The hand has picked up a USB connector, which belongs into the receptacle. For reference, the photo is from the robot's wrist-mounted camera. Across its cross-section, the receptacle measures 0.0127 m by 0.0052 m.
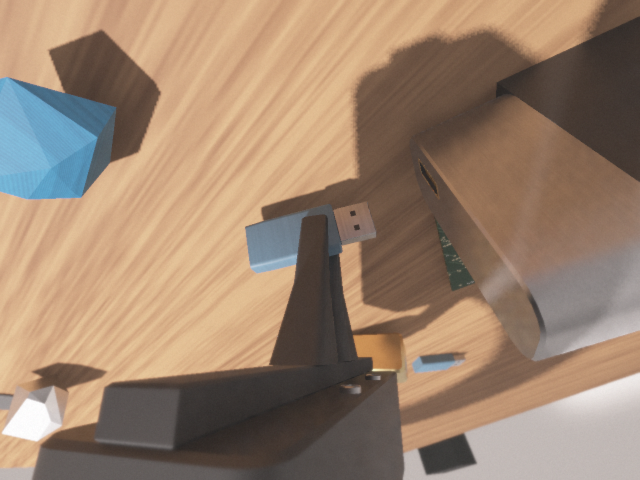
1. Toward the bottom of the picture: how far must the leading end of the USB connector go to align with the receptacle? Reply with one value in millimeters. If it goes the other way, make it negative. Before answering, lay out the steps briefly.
Tip at (371, 219), receptacle at (428, 178)
Gap along the axis ≈ 20.5 mm
Pushed straight in, it lands at (431, 194)
Its miss has a component of 16.0 px toward the bottom of the picture
Scale that way ≈ 3.18 px/mm
Offset = 16.0 / 3.18 = 5.0 mm
Final answer: -5.0

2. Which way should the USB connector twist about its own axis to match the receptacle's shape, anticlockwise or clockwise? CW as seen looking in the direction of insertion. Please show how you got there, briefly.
Across its tip, its midline runs from (367, 203) to (376, 234)
Matched to the receptacle, that would run from (367, 207) to (376, 231)
So it's rolled about 19° clockwise
Final answer: anticlockwise

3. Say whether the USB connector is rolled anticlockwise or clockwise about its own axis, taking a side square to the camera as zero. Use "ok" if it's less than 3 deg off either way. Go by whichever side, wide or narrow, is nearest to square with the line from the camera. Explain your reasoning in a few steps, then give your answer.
Across its tip, its midline runs from (367, 203) to (376, 234)
Square to the camera, that would run from (367, 201) to (376, 236)
So it's rolled about 24° anticlockwise
Final answer: anticlockwise

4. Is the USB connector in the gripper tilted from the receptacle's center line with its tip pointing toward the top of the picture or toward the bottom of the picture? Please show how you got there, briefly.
Tip at (371, 219)
30 mm back along its center line: (285, 241)
If it were straight, that would be at (291, 252)
The difference has a component of 12.7 px toward the top of the picture
At about 2.89 px/mm, that's 12.7 / 2.89 = 4.4 mm
Its back end leans asin(4.4 / 30) = 8° that way, so its tip points toward the bottom of the picture
Final answer: down

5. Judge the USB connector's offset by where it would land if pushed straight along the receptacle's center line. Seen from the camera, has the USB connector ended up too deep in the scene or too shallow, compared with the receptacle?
Too deep

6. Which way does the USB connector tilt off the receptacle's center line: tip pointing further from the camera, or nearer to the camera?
further

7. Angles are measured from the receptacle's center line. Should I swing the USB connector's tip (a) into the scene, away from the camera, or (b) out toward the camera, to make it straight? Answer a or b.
b

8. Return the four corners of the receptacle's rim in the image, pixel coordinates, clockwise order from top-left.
(419, 160), (436, 184), (438, 196), (421, 172)

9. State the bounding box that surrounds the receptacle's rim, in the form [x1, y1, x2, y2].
[419, 160, 438, 196]

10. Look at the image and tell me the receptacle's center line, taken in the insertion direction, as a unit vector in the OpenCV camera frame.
[0.91, -0.38, -0.18]

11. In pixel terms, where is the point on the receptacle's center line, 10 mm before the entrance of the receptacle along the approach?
(397, 191)

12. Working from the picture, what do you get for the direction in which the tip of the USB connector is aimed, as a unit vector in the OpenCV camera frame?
[0.97, -0.25, -0.06]
